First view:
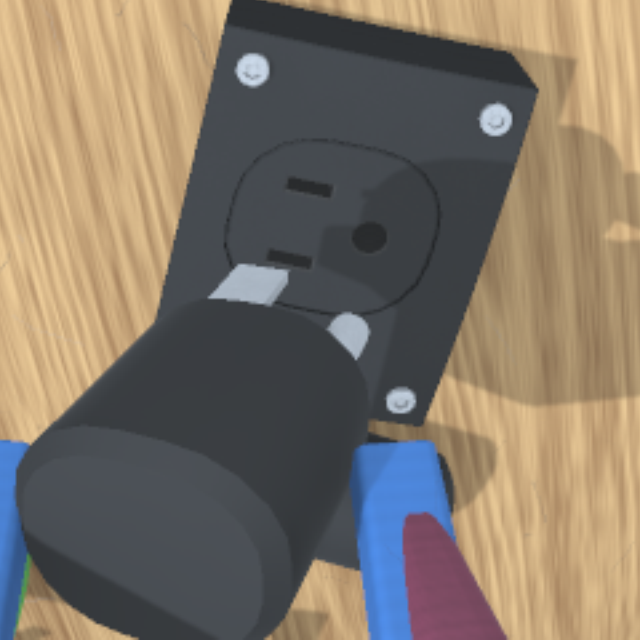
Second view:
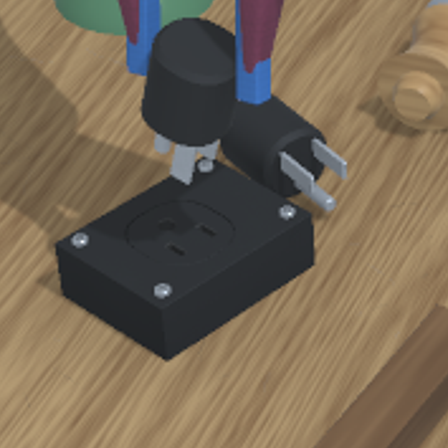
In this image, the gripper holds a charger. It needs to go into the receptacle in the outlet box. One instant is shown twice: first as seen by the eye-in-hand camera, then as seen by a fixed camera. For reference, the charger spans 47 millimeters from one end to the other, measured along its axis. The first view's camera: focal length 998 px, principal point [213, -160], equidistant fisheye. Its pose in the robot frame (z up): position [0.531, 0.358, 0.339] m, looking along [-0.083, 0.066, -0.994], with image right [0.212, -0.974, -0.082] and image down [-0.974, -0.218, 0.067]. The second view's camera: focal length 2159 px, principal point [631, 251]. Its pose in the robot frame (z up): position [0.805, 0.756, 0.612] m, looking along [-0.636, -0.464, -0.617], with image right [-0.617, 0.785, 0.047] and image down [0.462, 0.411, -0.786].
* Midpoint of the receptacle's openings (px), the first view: [332, 231]
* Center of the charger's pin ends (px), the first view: [304, 322]
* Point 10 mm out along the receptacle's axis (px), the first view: [334, 262]
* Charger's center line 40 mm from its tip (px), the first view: [171, 513]
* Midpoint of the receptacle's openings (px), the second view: [180, 232]
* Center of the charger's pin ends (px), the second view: [178, 158]
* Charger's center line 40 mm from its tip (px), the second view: [197, 63]
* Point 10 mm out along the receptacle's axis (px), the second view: [177, 206]
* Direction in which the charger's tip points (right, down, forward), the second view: [-0.29, 0.64, 0.71]
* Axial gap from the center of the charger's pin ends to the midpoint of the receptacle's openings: 31.5 mm
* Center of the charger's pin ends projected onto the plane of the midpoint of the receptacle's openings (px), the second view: [186, 241]
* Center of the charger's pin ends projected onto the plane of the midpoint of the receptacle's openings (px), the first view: [303, 214]
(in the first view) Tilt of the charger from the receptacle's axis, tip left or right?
Right
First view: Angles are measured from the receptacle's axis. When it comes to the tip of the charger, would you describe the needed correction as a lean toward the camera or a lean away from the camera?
Toward
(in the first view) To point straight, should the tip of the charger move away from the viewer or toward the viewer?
toward
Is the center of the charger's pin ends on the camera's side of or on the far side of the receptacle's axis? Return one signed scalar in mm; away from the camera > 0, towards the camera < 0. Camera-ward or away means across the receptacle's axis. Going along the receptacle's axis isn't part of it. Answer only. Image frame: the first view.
-3.1
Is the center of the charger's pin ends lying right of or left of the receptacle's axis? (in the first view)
Left
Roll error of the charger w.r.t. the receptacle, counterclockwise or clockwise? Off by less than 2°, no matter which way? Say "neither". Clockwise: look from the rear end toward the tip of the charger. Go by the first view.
Counterclockwise
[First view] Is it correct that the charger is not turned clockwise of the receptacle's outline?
Yes
